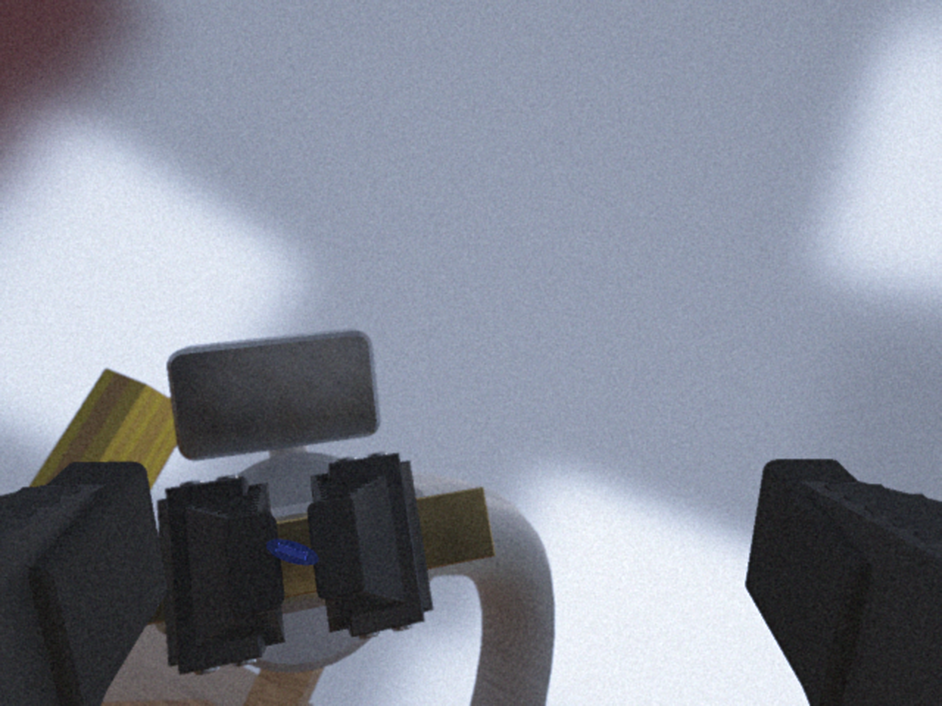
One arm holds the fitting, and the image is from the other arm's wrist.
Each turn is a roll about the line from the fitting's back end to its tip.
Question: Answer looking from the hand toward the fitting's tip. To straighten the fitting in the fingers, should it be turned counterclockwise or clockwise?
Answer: Clockwise
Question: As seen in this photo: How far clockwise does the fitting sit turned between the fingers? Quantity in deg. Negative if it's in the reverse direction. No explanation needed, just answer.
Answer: +28
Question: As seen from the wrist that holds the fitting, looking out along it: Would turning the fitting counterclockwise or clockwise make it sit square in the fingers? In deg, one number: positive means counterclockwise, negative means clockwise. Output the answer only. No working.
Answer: -28
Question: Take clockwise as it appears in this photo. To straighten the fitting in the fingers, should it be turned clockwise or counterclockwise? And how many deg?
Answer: 28° counterclockwise
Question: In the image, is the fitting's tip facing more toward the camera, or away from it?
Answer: Toward
